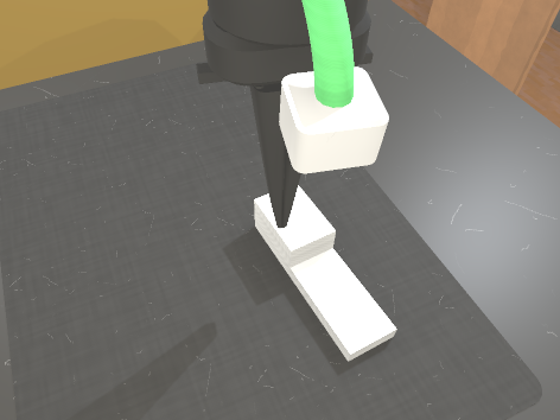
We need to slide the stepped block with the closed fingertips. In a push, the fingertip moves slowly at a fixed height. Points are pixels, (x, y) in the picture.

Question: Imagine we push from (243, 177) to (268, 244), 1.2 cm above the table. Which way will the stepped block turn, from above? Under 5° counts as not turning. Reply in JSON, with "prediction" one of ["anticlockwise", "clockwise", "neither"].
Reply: {"prediction": "anticlockwise"}
